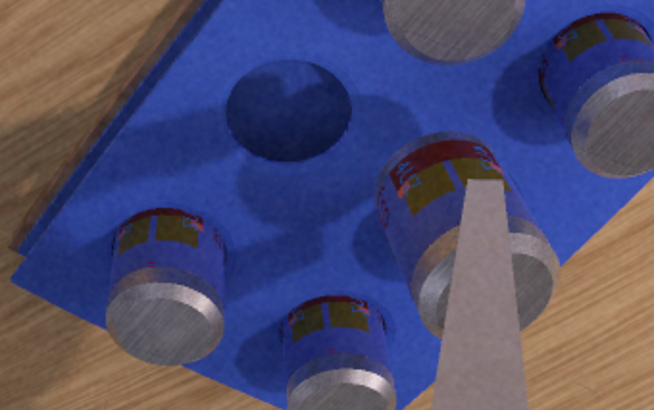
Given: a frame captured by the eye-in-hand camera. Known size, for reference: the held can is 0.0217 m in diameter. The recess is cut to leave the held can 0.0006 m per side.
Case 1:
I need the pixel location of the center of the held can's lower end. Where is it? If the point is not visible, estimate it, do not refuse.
(434, 179)

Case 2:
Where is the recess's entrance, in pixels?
(289, 116)

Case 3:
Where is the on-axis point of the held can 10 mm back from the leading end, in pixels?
(452, 215)

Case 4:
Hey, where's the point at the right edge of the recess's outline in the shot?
(351, 106)

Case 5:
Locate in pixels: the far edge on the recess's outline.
(299, 166)

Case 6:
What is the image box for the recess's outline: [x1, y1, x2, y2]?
[225, 61, 352, 167]

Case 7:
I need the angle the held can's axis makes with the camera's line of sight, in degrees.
40 degrees

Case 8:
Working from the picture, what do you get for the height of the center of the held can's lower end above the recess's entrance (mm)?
19.5 mm

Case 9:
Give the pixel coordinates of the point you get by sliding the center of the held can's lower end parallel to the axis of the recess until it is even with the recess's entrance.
(417, 114)

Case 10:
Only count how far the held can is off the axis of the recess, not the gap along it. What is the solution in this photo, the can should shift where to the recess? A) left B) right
A

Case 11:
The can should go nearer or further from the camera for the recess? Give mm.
Nearer, 4.2 mm.

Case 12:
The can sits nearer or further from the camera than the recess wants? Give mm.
Further, 4.2 mm.

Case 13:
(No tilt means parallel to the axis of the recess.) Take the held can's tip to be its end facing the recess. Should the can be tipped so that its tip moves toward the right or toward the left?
Its tip should move toward the right.
